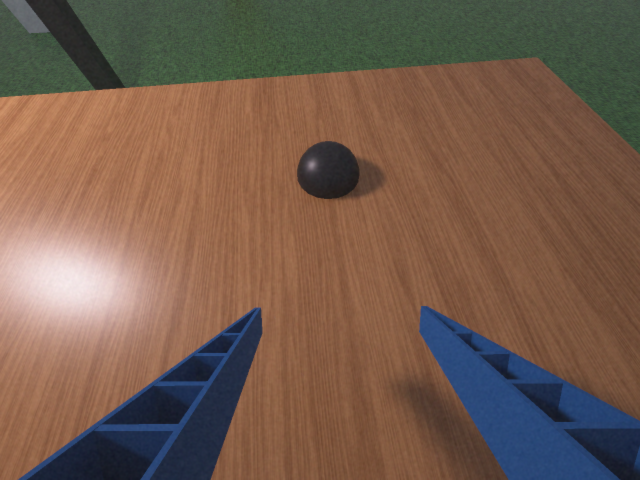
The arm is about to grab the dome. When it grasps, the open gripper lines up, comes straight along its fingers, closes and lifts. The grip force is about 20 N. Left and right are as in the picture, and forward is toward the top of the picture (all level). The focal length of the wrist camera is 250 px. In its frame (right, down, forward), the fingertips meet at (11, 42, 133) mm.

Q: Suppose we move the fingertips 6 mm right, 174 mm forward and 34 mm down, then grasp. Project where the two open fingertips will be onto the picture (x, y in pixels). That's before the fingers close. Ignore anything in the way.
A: (295, 146) and (380, 145)

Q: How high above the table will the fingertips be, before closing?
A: 25 mm

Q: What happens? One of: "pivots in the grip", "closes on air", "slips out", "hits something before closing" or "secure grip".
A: slips out
